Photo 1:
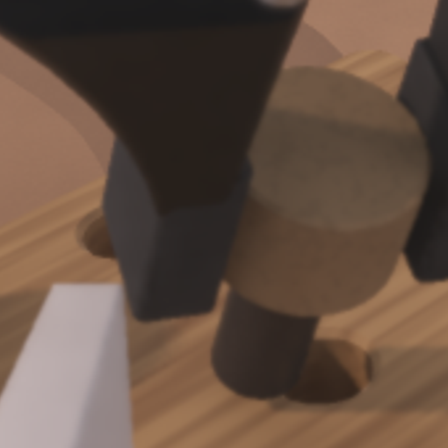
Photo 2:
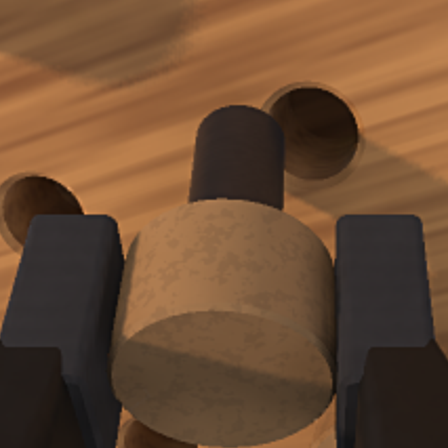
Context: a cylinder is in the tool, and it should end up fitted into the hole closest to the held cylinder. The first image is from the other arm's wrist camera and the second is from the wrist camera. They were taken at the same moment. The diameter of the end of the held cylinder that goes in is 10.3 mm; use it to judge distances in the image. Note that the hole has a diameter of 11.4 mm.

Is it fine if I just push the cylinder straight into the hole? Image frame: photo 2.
No. Tilt the cylinder's back end 9 degrees left and 19 degrees up in the image, pivoting on its tip. Move the cylinder 8 mm right. Then push it straight in.
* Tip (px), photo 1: (256, 359)
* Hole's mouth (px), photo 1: (322, 364)
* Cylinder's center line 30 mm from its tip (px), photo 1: (314, 180)
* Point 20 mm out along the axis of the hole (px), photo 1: (311, 216)
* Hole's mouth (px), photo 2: (309, 137)
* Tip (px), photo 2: (240, 142)
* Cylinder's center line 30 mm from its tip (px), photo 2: (226, 337)
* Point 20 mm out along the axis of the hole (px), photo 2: (275, 200)
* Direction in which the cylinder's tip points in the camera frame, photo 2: [0.00, -0.75, 0.66]
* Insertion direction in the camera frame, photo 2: [0.17, -0.49, 0.85]
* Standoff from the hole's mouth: 3 mm
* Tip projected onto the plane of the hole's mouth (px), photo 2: (247, 133)
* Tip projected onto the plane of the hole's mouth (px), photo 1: (258, 383)
